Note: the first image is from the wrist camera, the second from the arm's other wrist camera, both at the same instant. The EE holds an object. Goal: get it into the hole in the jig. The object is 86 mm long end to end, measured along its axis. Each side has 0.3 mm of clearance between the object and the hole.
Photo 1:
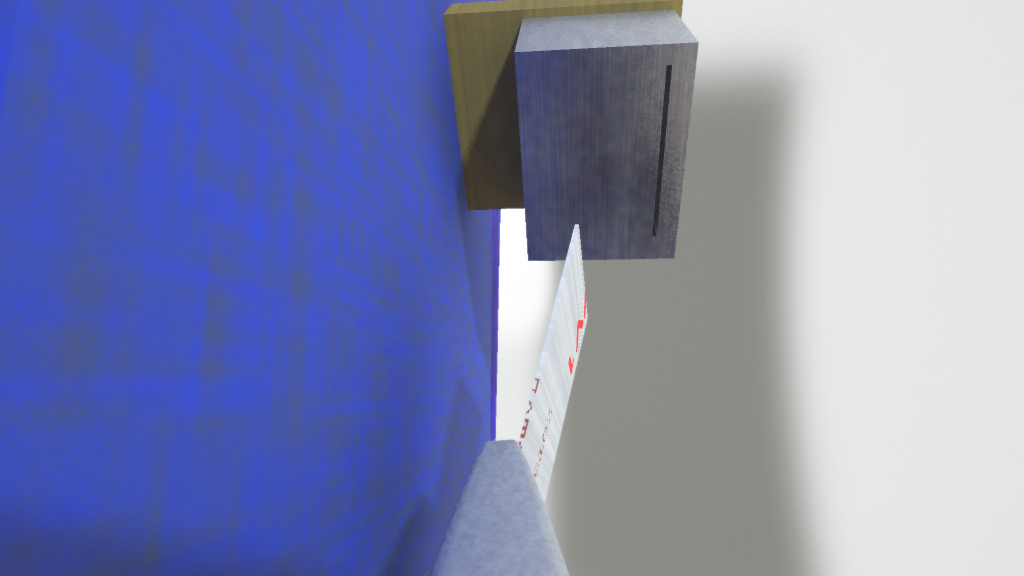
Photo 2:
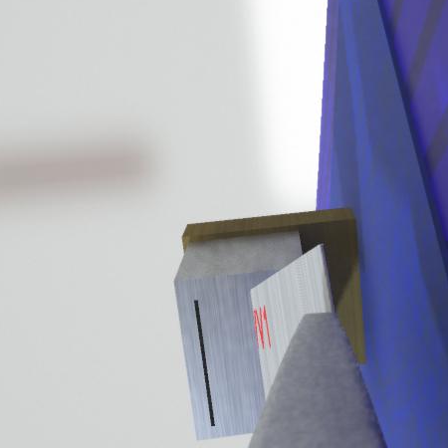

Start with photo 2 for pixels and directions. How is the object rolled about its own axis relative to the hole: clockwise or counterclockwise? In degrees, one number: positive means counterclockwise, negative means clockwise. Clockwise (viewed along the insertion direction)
0
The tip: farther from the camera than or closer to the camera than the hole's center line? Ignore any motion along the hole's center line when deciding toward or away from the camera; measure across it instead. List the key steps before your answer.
Photo 2: tip at (263, 374), hole at (204, 364)
Photo 1: tip at (582, 277), hole at (661, 158)
Let g be the gap along the axis, d the offset away from photo 2's camera, and s the offset to the right in photo 2
s ≈ 20.6 mm
In photo 2 it looks 0.5 mm out along the axis: 0.52 g + 0.85 d - 0.07 s = 0.5
In photo 1 it looks 22.1 mm out along the axis: 0.43 g - 0.76 d - 0.49 s = 22.1
Solving: g = 37.9 mm, d = -20.9 mm
Answer: closer
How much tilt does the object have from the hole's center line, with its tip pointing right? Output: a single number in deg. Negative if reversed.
-8
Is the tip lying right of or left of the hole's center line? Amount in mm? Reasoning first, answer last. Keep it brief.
Tip at (263, 374), hole at (204, 364)
Gap along the axis ≈ 38.2 mm
Pushed straight in, it lands at (263, 318)
Its miss has a component of 53.7 px right
Scale that way ≈ 2.6 px/mm
Offset = 53.7 / 2.6 = 20.7 mm
Answer: 20.7 mm right
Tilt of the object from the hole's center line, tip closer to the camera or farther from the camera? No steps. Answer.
farther
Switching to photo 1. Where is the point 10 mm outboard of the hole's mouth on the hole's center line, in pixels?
(666, 173)
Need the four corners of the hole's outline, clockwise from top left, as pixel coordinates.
(666, 68), (671, 68), (656, 234), (652, 234)
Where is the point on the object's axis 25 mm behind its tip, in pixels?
(561, 365)
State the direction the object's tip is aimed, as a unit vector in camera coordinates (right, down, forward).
[0.26, -0.88, 0.39]
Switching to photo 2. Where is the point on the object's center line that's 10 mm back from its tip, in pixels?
(269, 375)
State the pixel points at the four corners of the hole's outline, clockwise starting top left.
(194, 302), (198, 301), (214, 424), (211, 424)
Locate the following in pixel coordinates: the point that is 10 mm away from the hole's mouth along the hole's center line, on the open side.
(201, 379)
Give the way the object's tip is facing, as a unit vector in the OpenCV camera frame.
[-0.29, 0.31, 0.91]
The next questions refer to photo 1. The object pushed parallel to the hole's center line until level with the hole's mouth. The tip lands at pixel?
(579, 209)
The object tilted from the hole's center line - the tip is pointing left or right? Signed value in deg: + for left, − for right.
-19
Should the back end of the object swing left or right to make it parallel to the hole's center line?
right
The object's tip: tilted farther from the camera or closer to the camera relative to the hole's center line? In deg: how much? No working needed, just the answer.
26° closer
